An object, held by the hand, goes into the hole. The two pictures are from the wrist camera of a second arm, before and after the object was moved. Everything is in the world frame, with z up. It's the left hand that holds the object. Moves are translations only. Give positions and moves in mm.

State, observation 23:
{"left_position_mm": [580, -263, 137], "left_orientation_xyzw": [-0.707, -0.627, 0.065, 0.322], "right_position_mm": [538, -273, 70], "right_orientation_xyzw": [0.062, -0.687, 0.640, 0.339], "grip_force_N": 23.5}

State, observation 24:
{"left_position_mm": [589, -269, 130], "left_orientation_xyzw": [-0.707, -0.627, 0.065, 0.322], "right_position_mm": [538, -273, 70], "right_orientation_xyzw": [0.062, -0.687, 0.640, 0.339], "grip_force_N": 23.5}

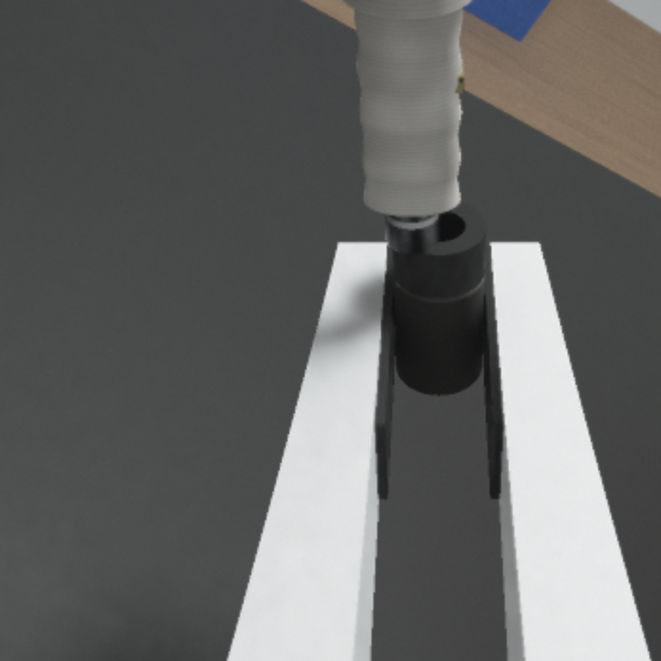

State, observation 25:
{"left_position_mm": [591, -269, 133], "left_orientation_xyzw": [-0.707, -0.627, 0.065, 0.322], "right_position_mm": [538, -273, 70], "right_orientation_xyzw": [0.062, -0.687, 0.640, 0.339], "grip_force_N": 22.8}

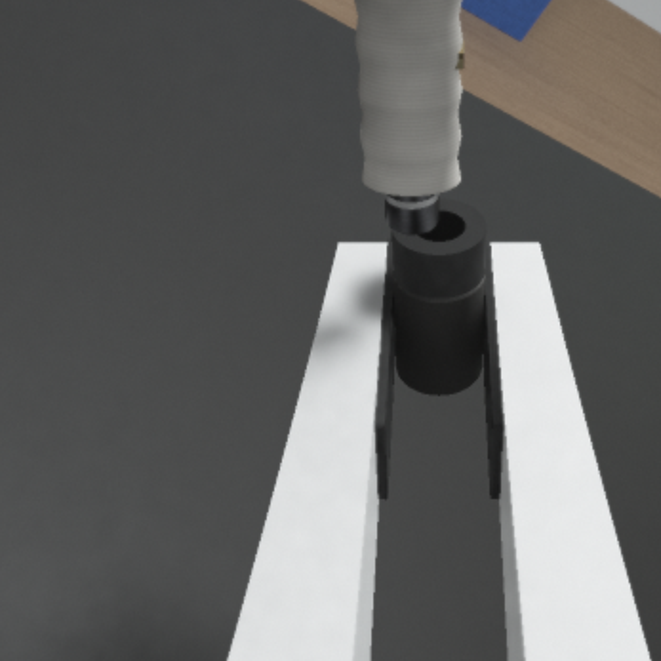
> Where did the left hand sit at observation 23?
[580, -263, 137]
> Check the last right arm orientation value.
[0.062, -0.687, 0.640, 0.339]
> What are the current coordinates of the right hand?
[538, -273, 70]
